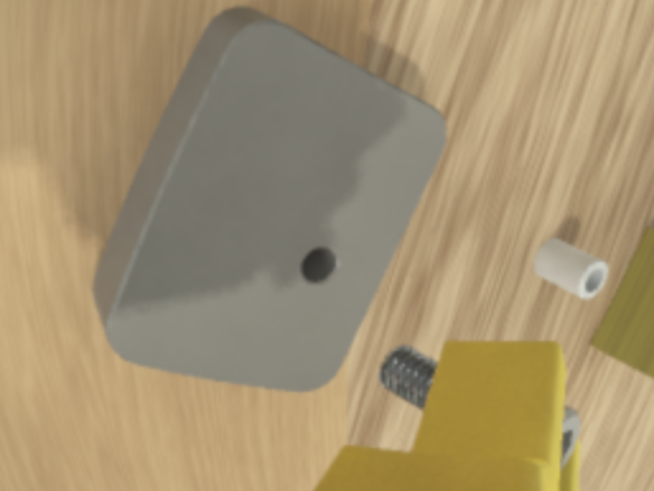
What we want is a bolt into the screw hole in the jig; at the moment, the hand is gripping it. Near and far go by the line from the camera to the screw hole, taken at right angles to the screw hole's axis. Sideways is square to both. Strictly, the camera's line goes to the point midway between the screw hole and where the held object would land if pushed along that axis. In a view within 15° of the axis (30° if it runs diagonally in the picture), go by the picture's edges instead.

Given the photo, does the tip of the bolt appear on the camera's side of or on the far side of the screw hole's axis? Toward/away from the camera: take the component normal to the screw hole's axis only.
Camera's side
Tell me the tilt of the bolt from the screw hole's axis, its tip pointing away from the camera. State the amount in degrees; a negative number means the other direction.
-6
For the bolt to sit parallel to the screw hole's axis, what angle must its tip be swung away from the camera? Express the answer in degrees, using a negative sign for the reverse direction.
6
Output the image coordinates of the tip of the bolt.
(395, 365)
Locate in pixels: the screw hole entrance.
(320, 266)
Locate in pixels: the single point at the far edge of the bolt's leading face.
(405, 374)
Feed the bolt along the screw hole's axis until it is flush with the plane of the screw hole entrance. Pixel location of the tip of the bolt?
(261, 229)
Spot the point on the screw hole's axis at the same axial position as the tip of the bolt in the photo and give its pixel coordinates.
(462, 390)
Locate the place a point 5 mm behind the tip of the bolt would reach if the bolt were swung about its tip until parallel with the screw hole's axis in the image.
(411, 379)
